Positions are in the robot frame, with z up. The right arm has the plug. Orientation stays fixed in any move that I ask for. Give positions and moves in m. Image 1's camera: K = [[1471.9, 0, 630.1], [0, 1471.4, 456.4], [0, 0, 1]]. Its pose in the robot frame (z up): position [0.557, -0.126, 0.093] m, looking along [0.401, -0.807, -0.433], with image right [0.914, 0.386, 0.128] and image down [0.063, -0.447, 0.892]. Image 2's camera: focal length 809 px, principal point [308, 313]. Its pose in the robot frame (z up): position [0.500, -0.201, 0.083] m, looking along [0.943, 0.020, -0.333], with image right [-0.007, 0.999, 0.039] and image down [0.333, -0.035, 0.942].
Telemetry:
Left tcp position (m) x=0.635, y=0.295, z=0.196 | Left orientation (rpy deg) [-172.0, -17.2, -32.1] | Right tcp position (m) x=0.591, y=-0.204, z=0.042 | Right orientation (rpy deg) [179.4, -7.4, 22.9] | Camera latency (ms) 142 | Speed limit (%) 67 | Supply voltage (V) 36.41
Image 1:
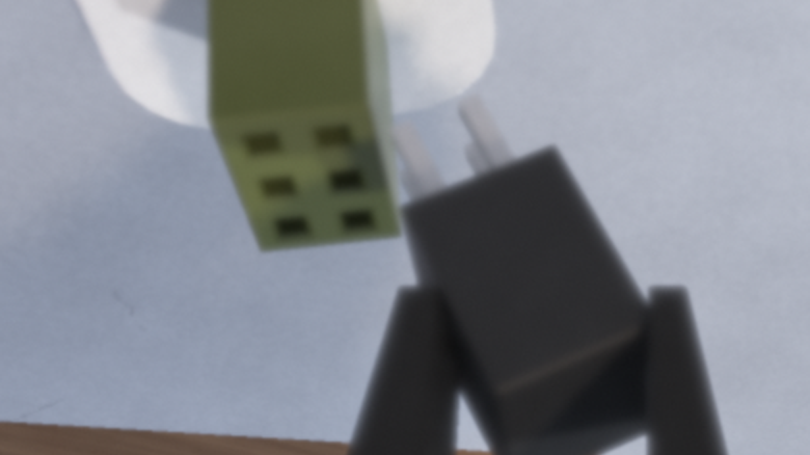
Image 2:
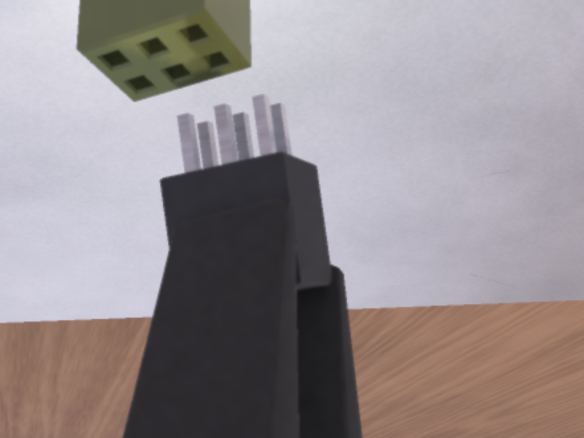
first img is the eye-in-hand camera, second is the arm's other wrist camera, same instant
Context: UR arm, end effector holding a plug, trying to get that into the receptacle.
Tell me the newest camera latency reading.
142 ms
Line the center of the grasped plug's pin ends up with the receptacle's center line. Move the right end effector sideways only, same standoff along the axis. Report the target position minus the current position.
x=-0.008, y=-0.007, z=0.000
